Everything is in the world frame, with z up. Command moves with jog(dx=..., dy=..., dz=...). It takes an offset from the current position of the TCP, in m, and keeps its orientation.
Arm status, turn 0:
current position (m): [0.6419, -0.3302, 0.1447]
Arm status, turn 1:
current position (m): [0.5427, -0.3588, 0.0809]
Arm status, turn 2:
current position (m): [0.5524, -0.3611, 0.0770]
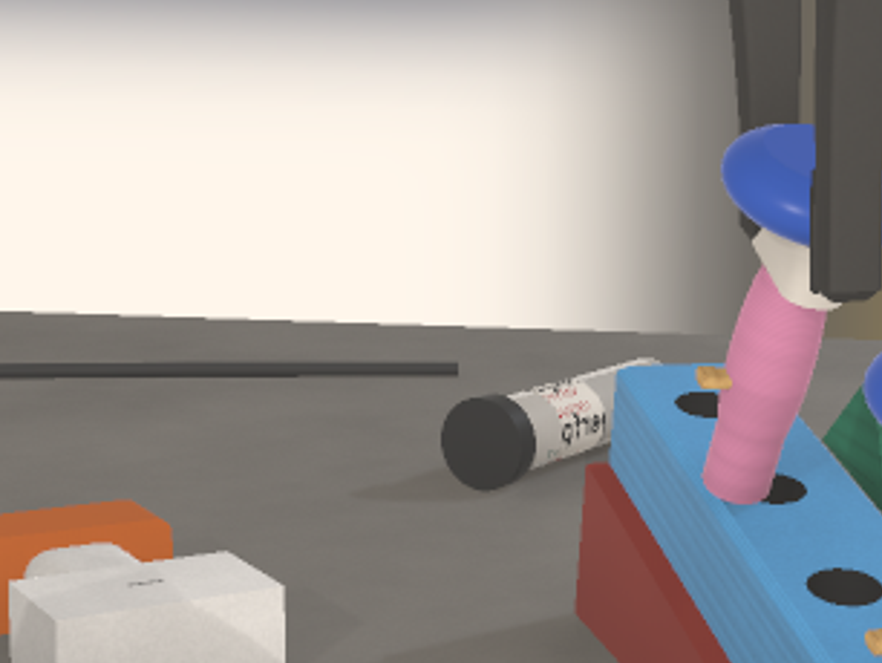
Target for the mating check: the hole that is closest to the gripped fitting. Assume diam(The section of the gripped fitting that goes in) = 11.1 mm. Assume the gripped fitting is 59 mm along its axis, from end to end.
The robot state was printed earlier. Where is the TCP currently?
[0.5524, -0.3611, 0.0770]

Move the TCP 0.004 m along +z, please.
jog(dx=0.0000, dy=0.0000, dz=0.0040)
